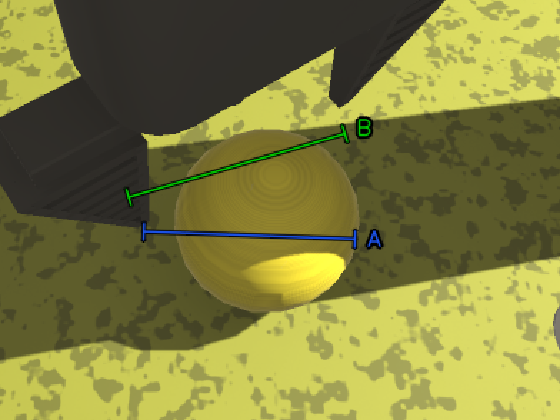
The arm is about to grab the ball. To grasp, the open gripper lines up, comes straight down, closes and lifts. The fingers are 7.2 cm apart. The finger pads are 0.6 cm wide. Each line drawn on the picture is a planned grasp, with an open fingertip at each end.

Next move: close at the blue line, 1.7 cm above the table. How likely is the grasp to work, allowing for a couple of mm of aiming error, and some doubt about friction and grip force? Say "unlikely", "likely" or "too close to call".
likely
